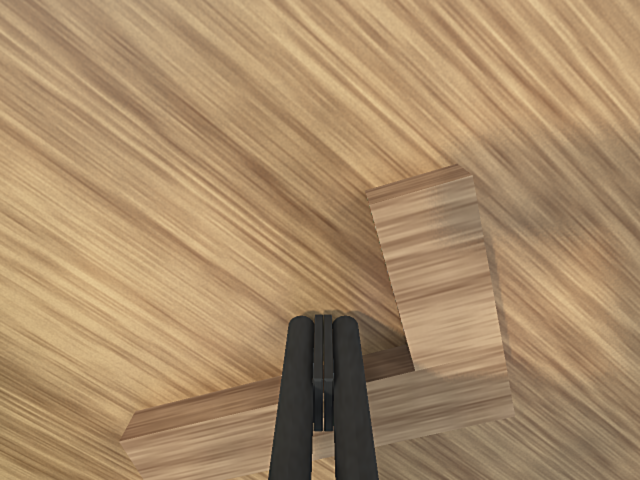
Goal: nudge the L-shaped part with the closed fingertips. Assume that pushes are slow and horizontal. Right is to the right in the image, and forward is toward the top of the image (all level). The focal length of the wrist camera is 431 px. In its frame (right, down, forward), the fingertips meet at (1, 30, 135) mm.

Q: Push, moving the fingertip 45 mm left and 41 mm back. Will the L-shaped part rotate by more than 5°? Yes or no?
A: Yes
